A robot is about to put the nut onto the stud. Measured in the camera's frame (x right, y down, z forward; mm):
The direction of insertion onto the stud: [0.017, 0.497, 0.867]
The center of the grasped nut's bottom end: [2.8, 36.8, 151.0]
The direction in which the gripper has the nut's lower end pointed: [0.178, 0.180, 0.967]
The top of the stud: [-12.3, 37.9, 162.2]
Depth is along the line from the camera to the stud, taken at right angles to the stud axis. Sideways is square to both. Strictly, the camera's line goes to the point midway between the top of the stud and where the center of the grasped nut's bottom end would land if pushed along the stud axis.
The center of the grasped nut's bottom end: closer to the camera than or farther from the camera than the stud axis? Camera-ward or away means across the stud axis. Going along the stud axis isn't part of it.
Closer
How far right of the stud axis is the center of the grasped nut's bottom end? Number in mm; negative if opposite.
14.4
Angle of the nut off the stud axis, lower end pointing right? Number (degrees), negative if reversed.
12
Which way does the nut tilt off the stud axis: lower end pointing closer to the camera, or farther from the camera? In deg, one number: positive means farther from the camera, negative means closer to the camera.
18
